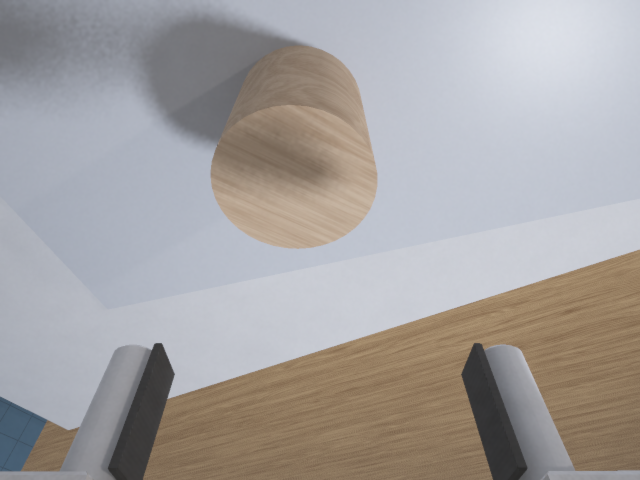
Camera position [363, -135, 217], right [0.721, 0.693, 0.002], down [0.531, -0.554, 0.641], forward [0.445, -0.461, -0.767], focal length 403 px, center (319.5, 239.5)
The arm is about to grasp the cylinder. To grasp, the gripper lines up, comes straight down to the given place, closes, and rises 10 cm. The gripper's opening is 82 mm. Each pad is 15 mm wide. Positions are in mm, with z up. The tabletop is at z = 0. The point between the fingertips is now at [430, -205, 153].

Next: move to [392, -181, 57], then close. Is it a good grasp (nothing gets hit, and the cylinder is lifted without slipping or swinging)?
No.

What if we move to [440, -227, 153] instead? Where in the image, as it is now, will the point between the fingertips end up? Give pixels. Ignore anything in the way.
[291, 400]

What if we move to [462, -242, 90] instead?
[313, 303]

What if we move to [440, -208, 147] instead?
[336, 358]
